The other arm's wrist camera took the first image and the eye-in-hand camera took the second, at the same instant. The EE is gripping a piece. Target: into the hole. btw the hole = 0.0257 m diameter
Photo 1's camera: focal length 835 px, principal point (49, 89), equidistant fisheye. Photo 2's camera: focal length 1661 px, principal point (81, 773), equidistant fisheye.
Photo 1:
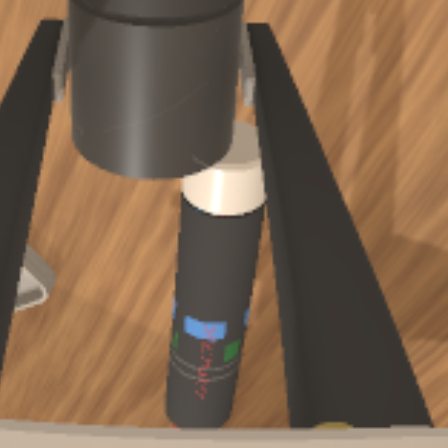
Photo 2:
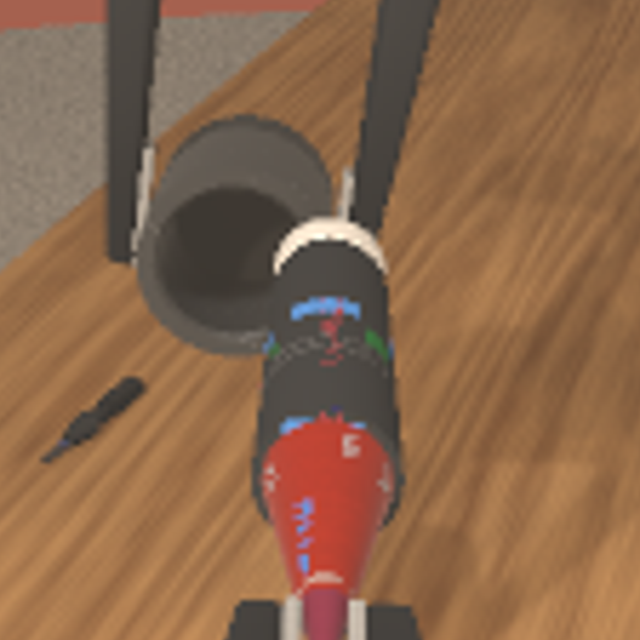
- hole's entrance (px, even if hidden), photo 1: (152, 131)
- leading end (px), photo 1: (229, 140)
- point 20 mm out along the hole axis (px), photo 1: (149, 207)
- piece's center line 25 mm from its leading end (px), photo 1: (219, 233)
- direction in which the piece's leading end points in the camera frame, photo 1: [-0.04, -0.86, -0.51]
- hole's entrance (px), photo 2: (234, 264)
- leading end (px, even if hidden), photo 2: (330, 269)
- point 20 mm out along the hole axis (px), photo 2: (227, 300)
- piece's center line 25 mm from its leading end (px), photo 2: (329, 316)
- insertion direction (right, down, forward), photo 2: [0.14, -0.56, 0.82]
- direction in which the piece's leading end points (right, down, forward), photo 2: [0.14, -0.56, 0.82]
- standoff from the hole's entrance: 1 mm
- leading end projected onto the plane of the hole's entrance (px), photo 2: (330, 268)
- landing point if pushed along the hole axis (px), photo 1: (229, 138)
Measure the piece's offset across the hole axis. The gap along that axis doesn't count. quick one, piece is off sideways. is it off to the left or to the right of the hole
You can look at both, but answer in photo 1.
to the right
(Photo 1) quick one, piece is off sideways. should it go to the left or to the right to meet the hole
to the left
